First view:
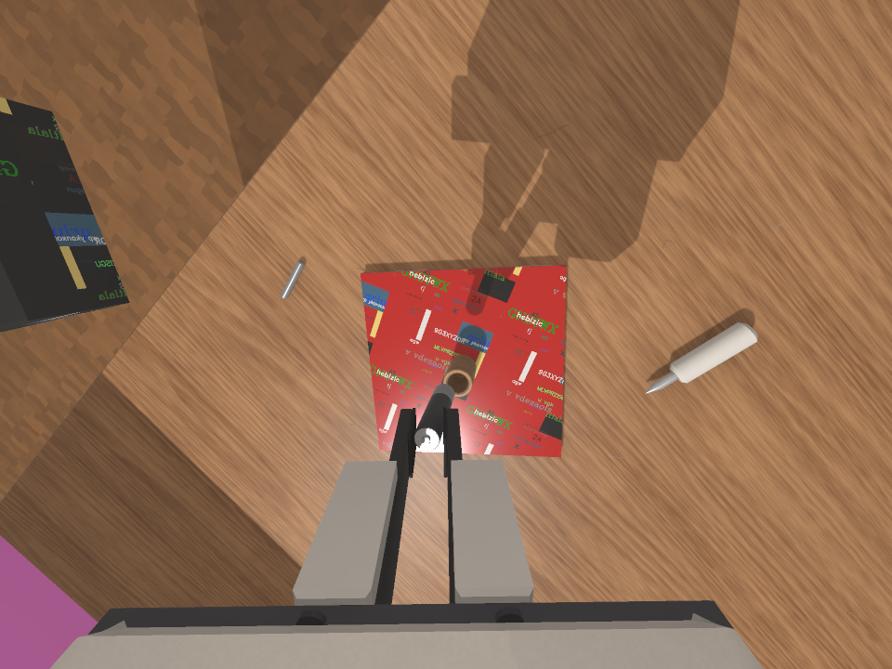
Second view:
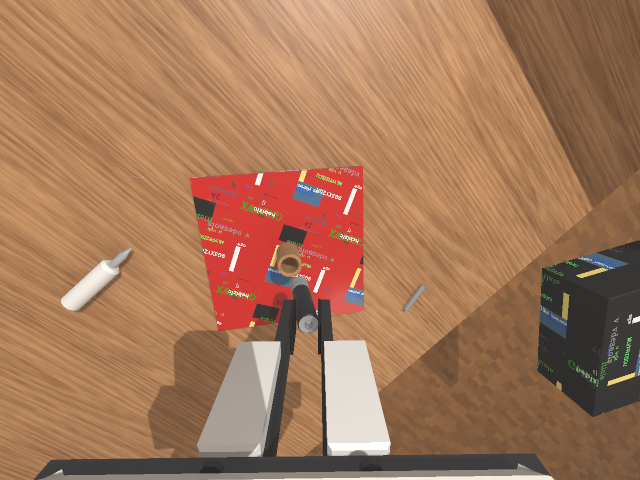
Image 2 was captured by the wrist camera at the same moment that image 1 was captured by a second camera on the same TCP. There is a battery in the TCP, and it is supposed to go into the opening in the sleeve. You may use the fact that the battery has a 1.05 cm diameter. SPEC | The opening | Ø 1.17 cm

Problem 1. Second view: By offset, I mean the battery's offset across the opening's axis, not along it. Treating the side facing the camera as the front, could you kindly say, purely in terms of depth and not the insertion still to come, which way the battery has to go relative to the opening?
Toward the front
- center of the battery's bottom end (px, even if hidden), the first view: (444, 393)
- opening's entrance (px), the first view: (457, 383)
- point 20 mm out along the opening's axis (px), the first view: (452, 398)
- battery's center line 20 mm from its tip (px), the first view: (437, 411)
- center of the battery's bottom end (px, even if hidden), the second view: (299, 283)
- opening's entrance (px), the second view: (289, 266)
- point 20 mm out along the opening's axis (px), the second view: (292, 278)
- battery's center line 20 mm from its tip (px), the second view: (302, 299)
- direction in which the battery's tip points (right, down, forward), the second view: [-0.17, -0.31, 0.94]
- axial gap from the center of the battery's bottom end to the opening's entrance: 21 mm
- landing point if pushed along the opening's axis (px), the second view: (295, 270)
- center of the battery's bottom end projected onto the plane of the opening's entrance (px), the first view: (450, 377)
